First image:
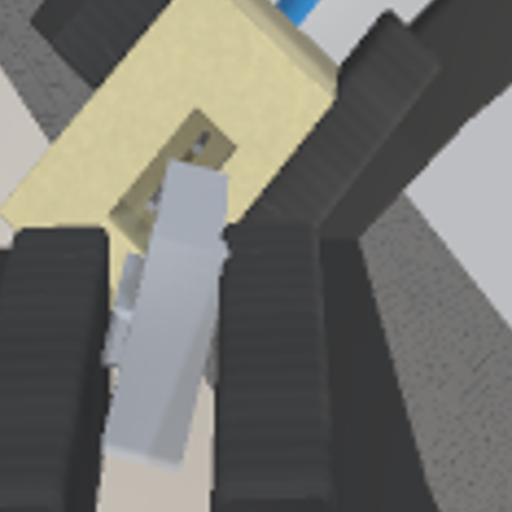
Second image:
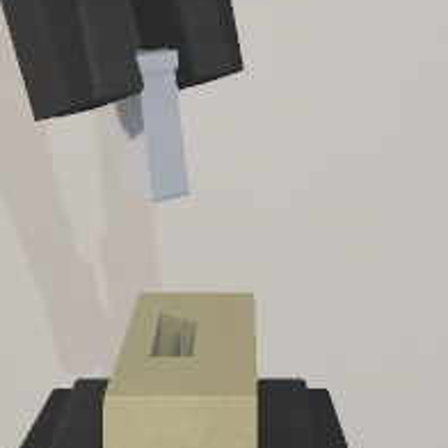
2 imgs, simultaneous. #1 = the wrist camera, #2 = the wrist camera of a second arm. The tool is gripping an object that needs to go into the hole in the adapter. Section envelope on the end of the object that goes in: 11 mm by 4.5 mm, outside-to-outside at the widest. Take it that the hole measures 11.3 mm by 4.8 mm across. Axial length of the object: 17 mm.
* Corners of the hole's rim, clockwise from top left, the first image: (195, 106), (238, 147), (148, 259), (105, 216)
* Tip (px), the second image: (154, 191)

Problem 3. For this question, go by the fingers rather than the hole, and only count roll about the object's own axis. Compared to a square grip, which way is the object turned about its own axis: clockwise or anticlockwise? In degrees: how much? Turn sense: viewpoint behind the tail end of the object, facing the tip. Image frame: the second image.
15 degrees clockwise
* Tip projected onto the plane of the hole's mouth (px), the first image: (207, 185)

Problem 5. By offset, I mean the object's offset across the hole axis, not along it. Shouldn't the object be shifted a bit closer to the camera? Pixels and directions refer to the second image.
No
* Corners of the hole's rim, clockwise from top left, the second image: (160, 311), (198, 311), (192, 356), (149, 356)
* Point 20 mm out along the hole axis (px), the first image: (133, 250)

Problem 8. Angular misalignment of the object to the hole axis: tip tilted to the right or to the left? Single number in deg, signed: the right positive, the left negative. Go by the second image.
+7

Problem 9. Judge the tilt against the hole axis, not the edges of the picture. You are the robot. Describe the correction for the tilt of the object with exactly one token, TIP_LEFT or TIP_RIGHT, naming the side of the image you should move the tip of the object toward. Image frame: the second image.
TIP_LEFT
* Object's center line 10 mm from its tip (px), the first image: (172, 305)

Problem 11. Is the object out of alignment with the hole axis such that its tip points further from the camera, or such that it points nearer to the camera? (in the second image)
Nearer

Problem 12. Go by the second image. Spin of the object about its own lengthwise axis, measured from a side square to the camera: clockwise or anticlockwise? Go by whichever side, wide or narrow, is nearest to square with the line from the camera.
Anticlockwise
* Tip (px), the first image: (180, 244)
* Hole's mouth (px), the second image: (175, 332)
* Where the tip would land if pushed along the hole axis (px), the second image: (153, 340)

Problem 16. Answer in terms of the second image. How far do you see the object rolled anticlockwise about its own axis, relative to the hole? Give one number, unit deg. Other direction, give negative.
+27
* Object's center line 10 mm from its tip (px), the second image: (145, 106)
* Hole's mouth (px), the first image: (172, 181)

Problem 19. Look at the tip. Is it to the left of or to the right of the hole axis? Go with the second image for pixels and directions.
Left

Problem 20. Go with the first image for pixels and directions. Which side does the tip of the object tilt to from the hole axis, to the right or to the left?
Left

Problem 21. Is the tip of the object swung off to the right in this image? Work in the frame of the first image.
No.

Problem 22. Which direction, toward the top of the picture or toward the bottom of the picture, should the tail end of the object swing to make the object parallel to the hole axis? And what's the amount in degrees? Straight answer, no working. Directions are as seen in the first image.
6 degrees up

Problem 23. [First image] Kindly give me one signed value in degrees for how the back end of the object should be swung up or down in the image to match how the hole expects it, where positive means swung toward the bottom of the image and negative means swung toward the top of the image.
-6°
